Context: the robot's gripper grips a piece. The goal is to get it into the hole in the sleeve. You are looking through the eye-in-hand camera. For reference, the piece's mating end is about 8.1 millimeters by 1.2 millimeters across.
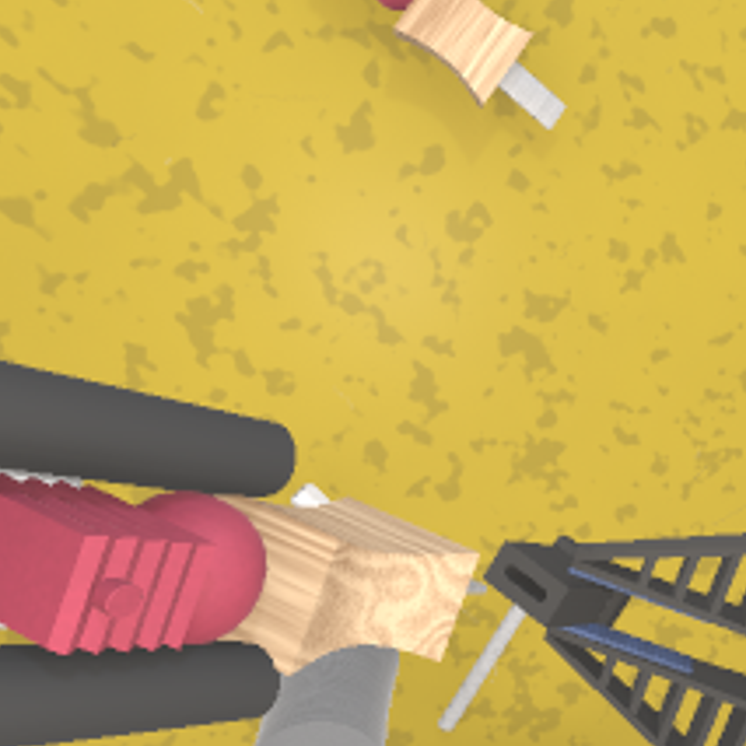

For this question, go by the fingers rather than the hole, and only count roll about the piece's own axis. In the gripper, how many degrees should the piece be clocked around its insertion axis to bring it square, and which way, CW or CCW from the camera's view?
19° CCW
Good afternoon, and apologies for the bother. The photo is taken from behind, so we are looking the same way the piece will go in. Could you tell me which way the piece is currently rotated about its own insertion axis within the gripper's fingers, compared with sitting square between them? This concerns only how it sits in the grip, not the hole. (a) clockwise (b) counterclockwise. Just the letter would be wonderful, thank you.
a
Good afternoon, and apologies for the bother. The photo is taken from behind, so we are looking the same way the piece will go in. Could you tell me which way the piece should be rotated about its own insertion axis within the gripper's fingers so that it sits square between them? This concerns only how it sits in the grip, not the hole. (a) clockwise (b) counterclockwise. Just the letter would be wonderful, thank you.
b
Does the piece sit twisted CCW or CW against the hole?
It sits twisted 13° CCW.
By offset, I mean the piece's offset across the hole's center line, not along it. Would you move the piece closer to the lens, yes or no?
No
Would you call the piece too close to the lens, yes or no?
Yes
